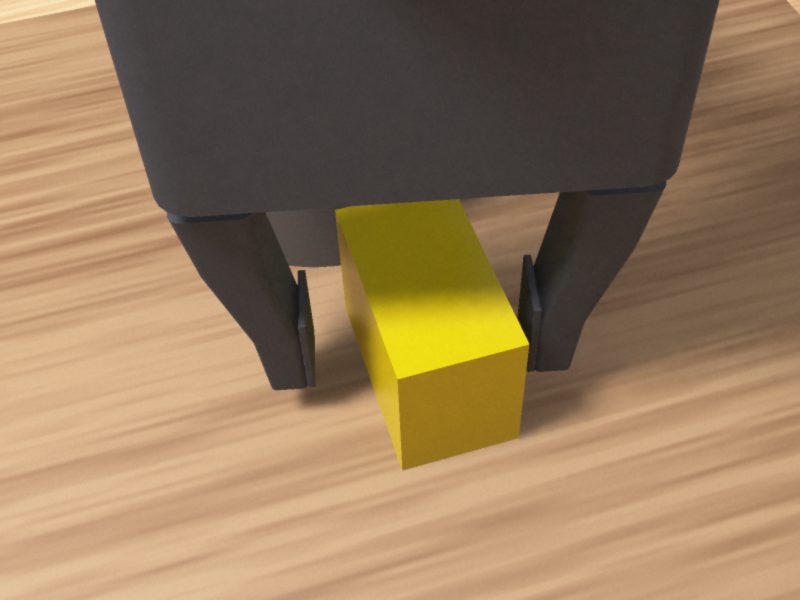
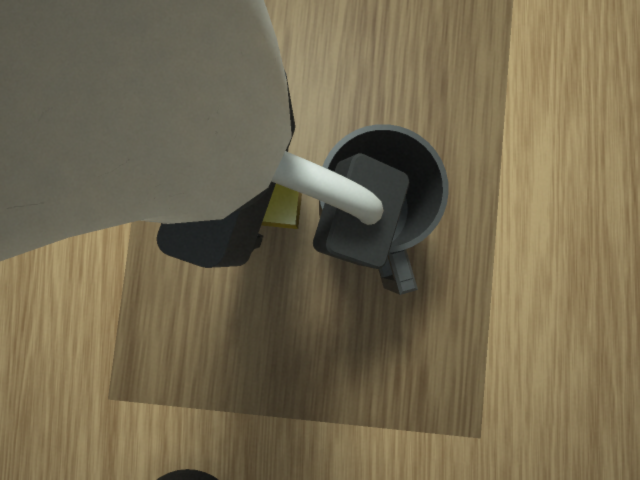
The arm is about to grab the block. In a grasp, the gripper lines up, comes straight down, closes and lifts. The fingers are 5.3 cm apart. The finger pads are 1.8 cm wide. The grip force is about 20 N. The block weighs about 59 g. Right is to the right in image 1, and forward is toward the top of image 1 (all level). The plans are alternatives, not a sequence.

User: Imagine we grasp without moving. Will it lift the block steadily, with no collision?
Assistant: Yes.

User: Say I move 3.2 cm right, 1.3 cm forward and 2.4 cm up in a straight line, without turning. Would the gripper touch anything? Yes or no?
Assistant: Yes

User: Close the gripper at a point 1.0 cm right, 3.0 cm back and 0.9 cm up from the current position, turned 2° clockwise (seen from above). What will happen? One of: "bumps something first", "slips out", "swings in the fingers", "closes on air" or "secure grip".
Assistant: slips out

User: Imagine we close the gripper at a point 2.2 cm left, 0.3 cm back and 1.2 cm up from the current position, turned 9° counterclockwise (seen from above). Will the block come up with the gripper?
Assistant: No.

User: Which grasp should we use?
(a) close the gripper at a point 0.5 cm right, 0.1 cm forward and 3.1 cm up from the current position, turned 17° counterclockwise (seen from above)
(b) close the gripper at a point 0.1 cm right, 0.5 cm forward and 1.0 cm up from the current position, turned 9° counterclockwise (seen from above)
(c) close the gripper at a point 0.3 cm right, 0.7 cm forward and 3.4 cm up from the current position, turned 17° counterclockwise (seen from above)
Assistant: (b)

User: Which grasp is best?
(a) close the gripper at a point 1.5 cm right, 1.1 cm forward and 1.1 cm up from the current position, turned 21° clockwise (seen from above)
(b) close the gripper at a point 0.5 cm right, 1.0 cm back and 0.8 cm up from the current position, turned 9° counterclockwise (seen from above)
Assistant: (b)

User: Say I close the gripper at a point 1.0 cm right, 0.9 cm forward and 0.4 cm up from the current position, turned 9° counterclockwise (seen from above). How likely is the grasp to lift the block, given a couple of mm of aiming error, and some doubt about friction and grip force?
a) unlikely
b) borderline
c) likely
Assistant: b
